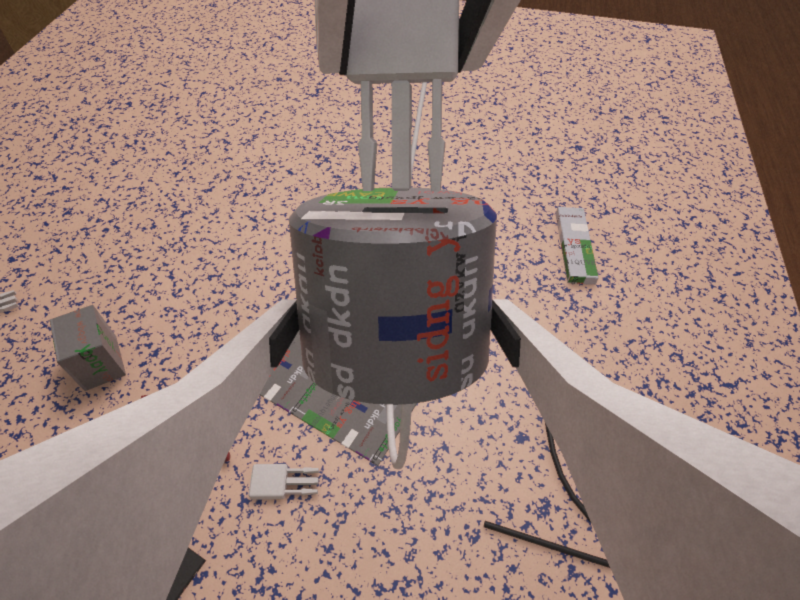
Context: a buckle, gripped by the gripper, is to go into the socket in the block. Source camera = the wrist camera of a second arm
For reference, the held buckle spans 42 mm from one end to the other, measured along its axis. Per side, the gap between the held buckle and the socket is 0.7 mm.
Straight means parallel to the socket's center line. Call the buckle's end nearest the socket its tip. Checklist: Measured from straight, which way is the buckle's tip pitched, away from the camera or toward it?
The tip is pitched 8° toward the camera.
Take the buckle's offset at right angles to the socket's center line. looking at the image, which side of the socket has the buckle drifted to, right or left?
left
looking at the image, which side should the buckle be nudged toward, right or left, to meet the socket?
right
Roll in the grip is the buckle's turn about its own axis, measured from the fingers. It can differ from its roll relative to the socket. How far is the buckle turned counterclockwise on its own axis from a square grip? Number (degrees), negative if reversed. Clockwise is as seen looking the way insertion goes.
-21
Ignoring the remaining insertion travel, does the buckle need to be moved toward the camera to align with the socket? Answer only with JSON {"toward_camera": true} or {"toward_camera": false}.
{"toward_camera": false}
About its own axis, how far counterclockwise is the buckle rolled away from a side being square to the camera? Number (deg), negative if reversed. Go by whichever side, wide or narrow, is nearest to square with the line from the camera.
-8
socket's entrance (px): (405, 210)
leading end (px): (401, 190)
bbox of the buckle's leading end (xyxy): [362, 189, 440, 191]
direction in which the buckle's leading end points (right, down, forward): [0.01, 0.97, 0.26]
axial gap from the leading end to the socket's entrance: 5.4 mm
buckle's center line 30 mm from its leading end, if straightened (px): (399, 22)
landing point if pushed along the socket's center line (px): (402, 216)
